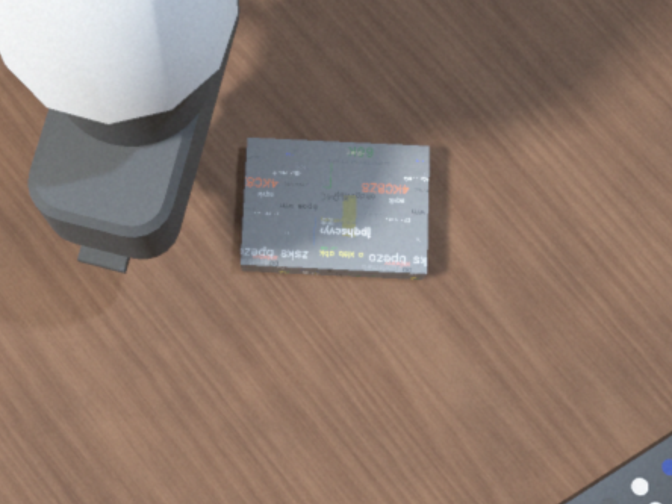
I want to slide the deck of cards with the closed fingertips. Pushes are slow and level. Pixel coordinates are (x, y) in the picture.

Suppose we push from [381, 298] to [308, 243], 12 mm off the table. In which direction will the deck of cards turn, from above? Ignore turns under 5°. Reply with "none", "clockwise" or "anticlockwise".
clockwise
